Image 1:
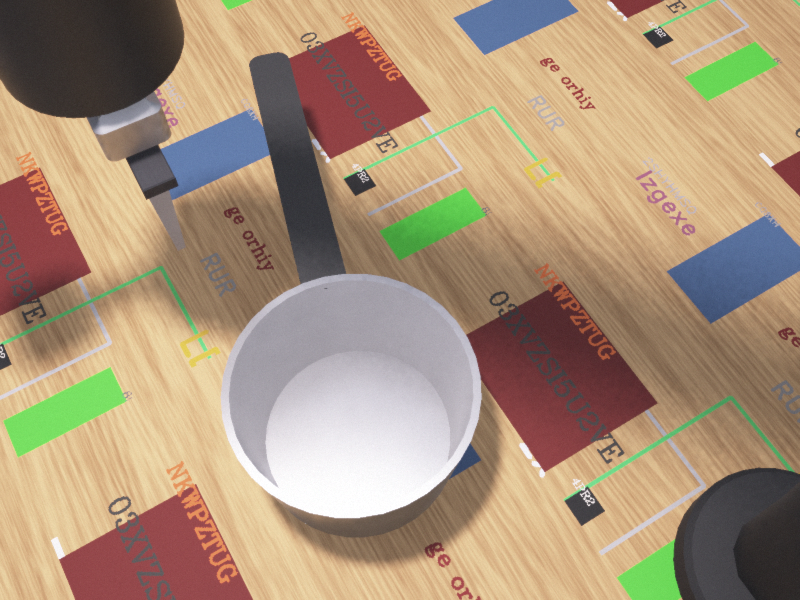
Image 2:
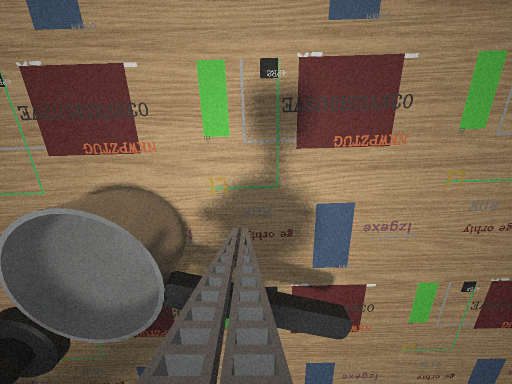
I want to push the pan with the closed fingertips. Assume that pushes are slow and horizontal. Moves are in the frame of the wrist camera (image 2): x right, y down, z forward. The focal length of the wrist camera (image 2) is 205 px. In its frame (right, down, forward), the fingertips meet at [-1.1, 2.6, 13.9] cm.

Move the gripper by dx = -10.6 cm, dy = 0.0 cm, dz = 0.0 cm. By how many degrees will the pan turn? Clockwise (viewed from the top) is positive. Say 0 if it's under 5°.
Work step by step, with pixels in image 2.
The push goes from [240, 230] to [82, 231].
In image 2, it goes mostly left.
The center of mass is at [131, 253]. Projected to the push's height, it's at [105, 279].
The push's line passes above the center of mass.
Pushing left, above the center of mass, turns it counterclockwise.
Answer: -33

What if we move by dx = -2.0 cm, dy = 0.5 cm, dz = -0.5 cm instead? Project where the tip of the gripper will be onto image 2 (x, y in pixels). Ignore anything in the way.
[208, 239]

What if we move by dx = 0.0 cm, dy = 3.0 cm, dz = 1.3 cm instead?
[241, 267]
